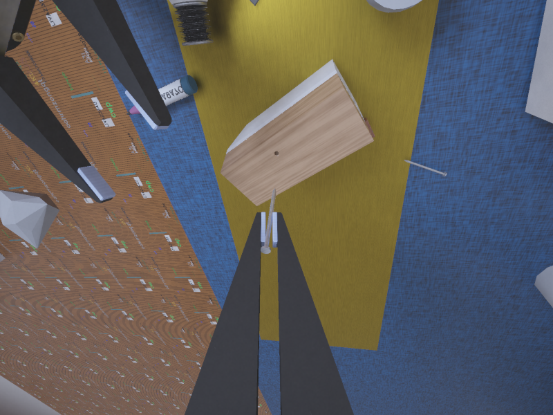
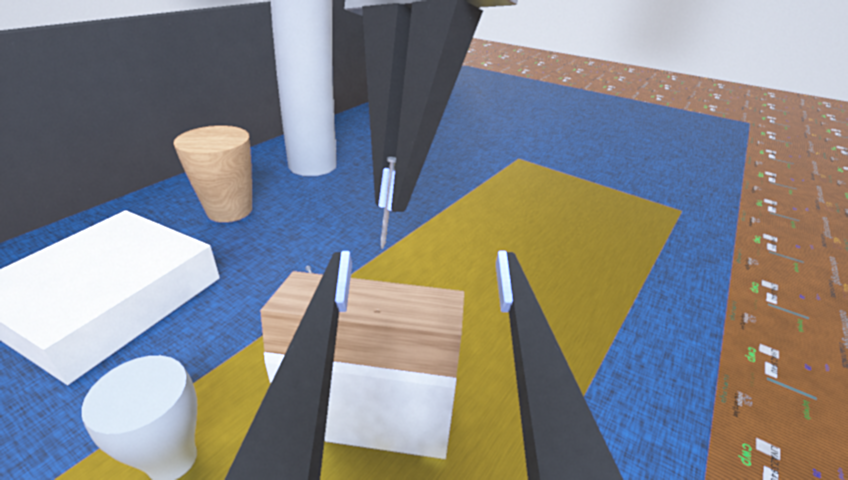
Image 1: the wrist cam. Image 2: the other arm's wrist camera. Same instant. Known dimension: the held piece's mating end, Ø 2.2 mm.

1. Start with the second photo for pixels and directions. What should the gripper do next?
Tilt the held piece's rear end 4° left, pivoting on its tip. Move the held piece 0.0014 m left and 0.0011 m to the near side. Then push it straight in.
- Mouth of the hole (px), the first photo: (276, 153)
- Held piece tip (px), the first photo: (274, 188)
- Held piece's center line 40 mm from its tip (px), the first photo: (266, 243)
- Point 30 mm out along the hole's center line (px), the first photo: (275, 181)
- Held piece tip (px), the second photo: (382, 248)
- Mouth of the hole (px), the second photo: (377, 310)
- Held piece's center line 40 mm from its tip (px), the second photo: (391, 167)
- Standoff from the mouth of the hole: 0.0342 m
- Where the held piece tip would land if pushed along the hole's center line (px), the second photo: (380, 309)
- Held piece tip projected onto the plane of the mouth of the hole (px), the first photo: (276, 156)
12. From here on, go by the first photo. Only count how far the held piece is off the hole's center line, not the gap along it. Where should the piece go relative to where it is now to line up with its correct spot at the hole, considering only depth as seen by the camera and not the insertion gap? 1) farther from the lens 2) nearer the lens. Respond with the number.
2
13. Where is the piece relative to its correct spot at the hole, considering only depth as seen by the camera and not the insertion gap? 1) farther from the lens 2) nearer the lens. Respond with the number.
1
